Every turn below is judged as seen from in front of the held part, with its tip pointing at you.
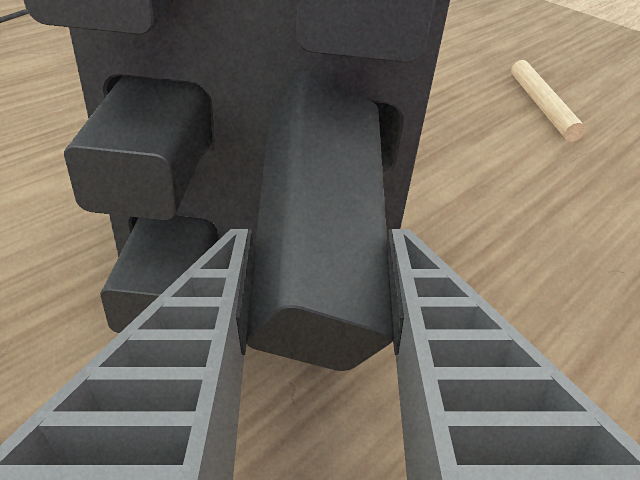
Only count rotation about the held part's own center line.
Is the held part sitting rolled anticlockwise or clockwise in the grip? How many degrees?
29.9° anticlockwise

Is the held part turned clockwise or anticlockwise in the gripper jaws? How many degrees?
29.9° anticlockwise

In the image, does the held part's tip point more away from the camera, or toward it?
Away
